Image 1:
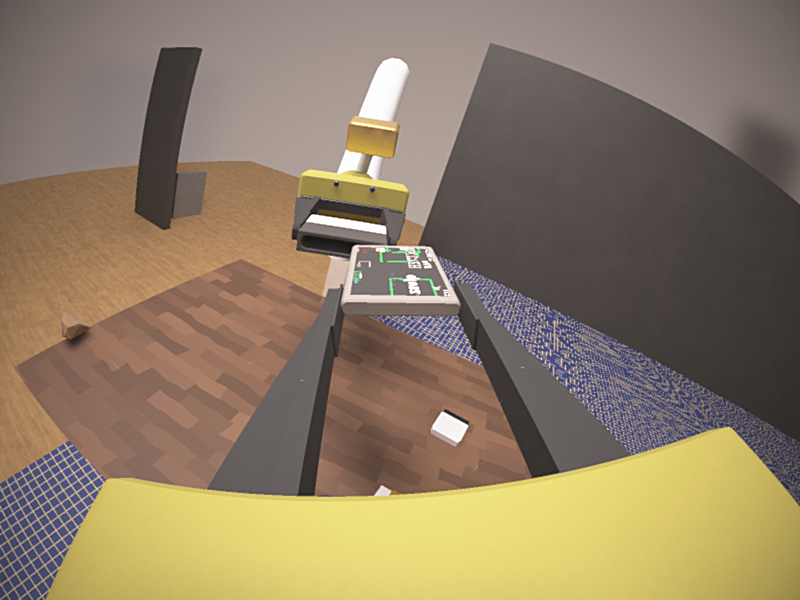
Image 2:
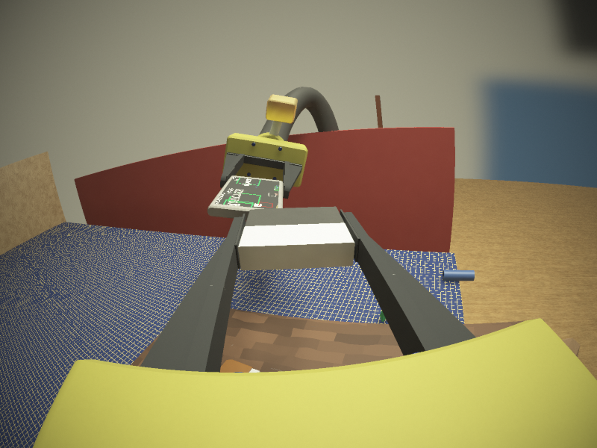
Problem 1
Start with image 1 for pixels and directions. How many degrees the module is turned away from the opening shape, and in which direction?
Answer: 9° counterclockwise
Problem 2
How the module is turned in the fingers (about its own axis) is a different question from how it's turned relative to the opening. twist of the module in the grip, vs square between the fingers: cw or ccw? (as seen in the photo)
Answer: cw
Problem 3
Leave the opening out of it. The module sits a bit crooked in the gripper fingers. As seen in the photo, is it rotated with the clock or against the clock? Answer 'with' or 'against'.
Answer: with
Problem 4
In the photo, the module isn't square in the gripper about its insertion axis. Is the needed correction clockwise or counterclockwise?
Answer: Counterclockwise
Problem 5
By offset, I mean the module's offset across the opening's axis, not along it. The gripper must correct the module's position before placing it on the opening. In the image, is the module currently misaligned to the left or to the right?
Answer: To the right
